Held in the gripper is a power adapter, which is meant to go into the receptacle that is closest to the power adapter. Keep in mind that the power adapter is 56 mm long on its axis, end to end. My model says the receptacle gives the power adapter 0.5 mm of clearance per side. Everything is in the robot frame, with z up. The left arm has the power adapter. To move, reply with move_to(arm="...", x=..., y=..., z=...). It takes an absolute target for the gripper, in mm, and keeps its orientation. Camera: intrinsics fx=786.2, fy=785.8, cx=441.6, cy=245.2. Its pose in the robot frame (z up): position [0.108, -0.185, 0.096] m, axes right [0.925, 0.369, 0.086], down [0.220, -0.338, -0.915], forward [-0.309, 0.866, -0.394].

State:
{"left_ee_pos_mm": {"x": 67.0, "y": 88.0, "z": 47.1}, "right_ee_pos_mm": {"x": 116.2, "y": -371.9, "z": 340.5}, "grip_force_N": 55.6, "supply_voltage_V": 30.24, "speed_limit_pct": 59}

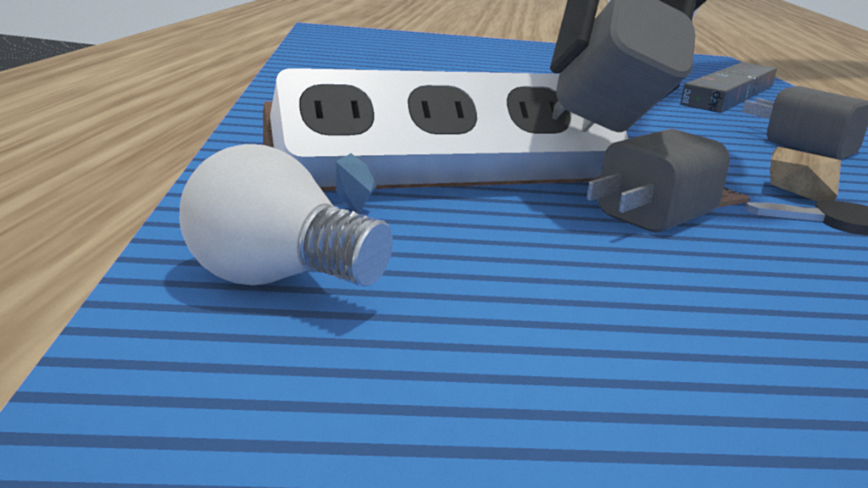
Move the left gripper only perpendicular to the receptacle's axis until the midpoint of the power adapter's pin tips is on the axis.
move_to(arm="left", x=56.3, y=83.2, z=50.3)
